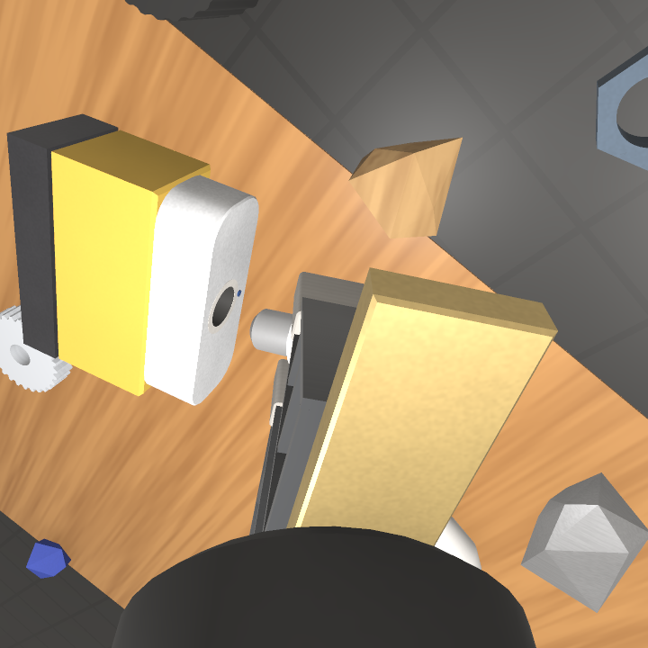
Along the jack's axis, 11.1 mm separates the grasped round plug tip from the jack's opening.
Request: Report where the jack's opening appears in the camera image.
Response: (223, 306)
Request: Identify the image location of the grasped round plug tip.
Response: (257, 328)
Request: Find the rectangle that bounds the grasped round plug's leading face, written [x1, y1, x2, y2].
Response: [249, 313, 265, 342]
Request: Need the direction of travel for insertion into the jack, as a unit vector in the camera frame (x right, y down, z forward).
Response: [-0.91, -0.38, 0.18]
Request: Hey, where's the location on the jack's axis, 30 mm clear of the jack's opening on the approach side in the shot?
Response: (322, 349)
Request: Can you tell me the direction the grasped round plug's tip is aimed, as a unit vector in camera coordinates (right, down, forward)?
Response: [-0.89, -0.19, 0.41]
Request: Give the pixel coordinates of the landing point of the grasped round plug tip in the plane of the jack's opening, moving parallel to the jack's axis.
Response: (222, 312)
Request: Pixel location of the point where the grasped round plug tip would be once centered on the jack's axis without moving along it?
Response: (259, 322)
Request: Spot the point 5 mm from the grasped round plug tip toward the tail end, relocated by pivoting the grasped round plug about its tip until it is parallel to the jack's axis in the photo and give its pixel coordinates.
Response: (274, 335)
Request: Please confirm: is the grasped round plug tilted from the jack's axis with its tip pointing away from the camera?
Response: yes
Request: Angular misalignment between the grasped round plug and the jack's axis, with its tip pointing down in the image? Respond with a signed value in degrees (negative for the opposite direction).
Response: 9
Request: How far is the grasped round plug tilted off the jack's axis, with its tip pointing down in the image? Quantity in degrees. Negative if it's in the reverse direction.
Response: 9
